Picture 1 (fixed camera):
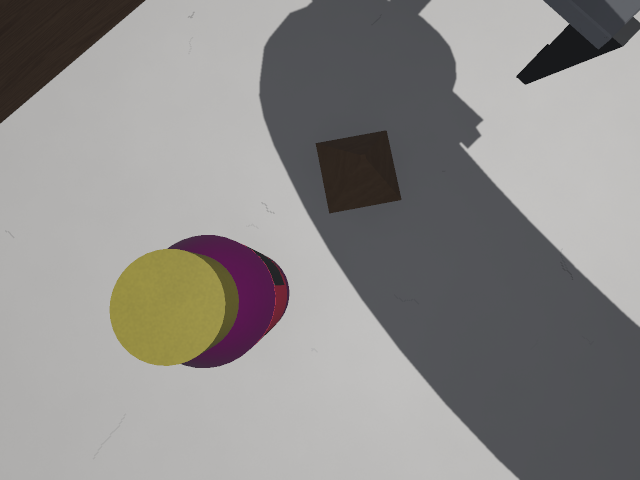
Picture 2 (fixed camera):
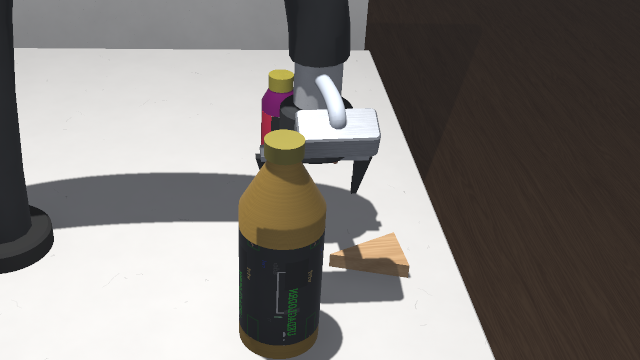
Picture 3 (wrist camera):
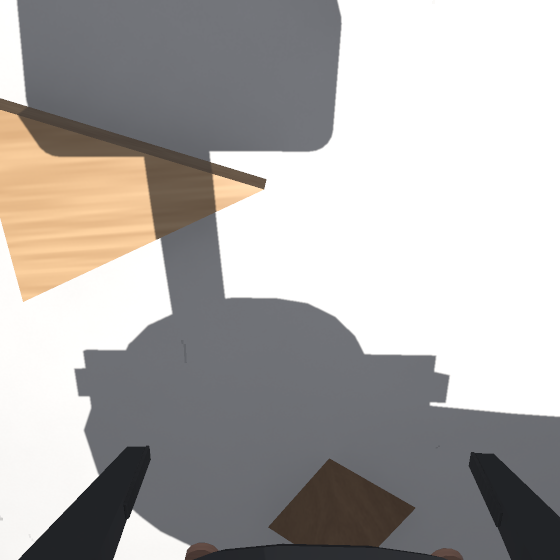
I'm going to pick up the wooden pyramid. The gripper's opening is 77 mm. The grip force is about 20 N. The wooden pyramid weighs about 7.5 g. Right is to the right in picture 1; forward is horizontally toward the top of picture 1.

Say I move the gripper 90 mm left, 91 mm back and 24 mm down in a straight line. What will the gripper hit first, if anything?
The bottle
